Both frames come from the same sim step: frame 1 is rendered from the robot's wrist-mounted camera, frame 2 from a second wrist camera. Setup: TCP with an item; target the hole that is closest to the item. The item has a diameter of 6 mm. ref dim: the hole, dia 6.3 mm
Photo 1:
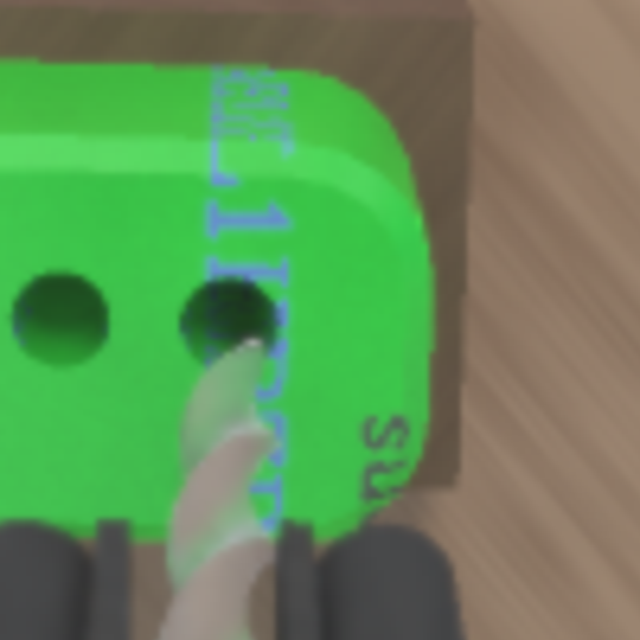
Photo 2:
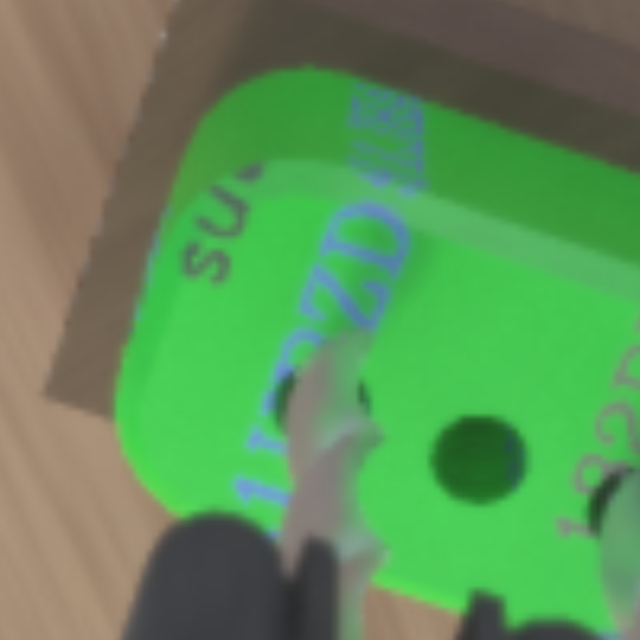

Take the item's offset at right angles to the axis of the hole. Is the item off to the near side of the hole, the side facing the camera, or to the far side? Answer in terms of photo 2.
near

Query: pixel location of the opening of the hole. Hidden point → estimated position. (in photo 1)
(229, 325)

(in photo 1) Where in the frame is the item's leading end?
(233, 381)

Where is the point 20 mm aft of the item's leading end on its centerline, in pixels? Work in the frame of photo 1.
(226, 506)

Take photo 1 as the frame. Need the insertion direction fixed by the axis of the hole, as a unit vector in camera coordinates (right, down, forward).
[0.05, -0.13, 0.99]

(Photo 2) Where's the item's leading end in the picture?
(335, 357)

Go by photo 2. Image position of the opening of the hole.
(321, 407)

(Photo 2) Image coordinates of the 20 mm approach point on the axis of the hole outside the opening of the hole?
(312, 549)

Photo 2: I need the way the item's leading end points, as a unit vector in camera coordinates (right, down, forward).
[0.01, -0.32, 0.95]

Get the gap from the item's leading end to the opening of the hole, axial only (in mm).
0.2 mm

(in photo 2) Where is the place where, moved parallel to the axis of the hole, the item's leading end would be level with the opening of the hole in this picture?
(335, 356)

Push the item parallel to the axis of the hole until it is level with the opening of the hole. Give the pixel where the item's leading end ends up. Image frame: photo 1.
(233, 380)
